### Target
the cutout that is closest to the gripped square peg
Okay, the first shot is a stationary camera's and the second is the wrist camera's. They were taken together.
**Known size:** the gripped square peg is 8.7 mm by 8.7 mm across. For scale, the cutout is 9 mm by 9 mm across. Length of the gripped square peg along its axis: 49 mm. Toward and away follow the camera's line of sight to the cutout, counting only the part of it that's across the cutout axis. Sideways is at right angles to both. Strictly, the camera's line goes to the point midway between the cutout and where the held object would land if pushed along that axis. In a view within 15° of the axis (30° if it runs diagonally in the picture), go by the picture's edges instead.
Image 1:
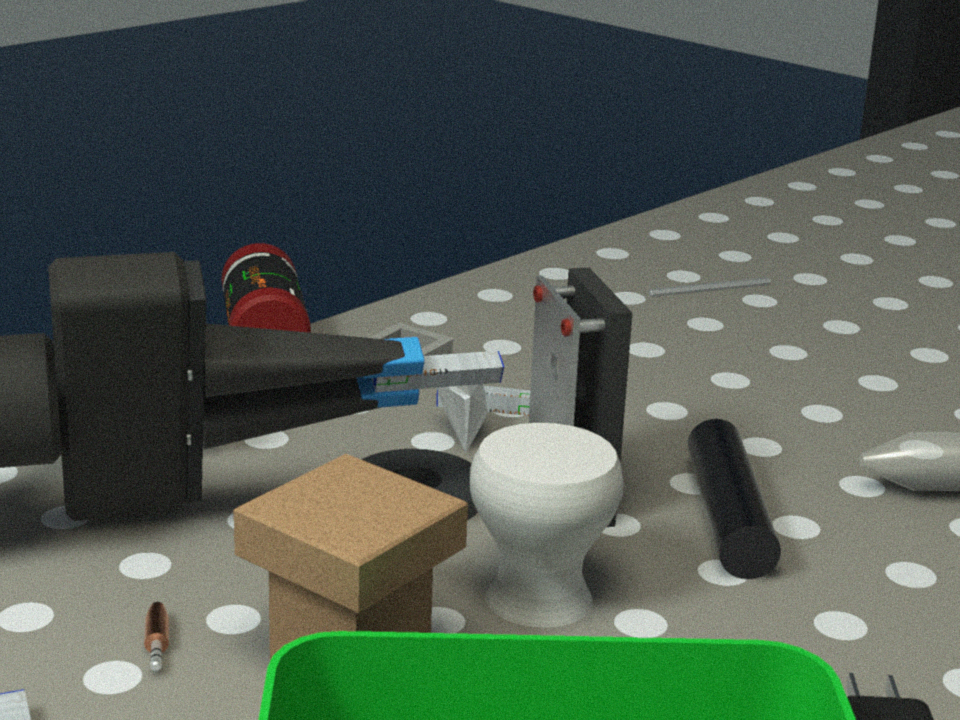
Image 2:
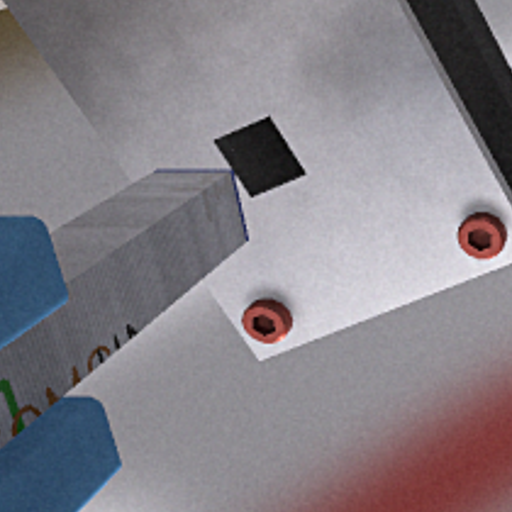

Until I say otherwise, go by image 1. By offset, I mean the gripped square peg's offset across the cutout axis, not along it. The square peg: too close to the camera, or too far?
Too far
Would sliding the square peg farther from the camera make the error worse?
Yes
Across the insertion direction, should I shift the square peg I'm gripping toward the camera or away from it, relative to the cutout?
I should shift it toward the camera.
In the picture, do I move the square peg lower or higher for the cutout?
Move it lower in the picture.
